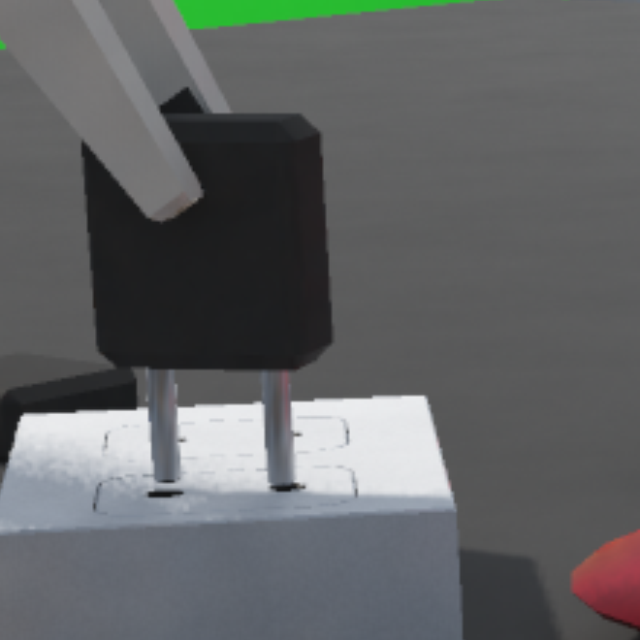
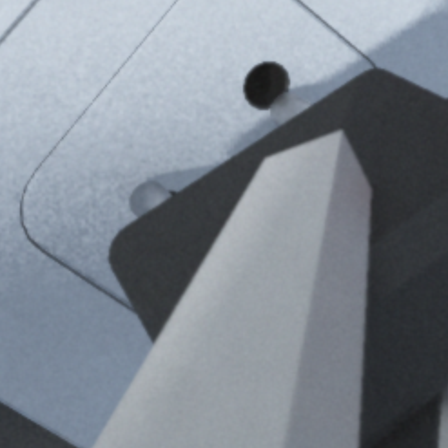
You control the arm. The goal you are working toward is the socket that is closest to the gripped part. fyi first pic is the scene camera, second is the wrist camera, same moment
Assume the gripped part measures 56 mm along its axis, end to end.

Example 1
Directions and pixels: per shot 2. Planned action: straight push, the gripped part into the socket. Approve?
Not yet. Turn the gripped part 22° counterclockwise, as seen from its rear end. Then slide it straight in.
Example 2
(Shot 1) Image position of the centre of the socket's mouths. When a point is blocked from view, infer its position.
(226, 490)
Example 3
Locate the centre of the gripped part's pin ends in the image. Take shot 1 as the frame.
(224, 482)
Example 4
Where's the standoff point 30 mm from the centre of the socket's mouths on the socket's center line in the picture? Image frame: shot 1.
(213, 298)
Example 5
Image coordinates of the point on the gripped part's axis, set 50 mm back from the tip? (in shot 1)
(202, 158)
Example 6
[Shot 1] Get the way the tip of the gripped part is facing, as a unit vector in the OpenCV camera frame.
[0.02, 0.96, 0.28]
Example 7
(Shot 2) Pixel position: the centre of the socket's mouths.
(216, 149)
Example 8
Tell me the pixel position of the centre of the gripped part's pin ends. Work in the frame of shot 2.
(218, 152)
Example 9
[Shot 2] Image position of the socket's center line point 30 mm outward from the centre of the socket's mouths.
(307, 225)
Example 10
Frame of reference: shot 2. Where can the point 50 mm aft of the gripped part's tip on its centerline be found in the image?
(395, 301)
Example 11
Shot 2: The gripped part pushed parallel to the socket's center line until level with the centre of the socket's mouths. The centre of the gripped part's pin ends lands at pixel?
(215, 149)
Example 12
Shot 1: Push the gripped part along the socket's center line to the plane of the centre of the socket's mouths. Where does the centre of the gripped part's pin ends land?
(225, 490)
